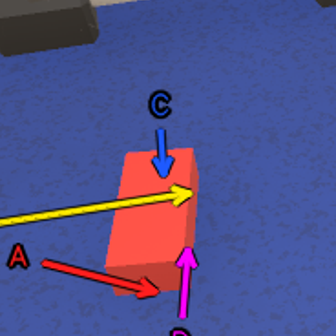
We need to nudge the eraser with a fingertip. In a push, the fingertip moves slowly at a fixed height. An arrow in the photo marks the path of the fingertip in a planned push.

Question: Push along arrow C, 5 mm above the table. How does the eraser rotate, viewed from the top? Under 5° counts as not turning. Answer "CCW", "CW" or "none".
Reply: none
